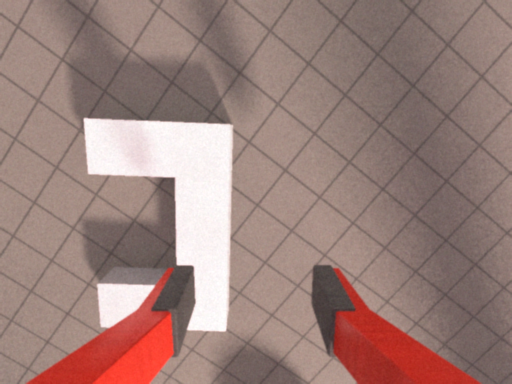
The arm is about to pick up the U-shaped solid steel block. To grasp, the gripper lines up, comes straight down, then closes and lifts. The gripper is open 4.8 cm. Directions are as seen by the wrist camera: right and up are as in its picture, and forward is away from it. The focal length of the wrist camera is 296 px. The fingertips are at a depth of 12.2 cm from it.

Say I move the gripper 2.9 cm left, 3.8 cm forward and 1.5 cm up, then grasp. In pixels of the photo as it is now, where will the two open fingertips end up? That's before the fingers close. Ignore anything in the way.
(156, 234) and (245, 234)

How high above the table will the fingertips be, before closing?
0.9 cm

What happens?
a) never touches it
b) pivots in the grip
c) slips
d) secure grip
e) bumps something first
d
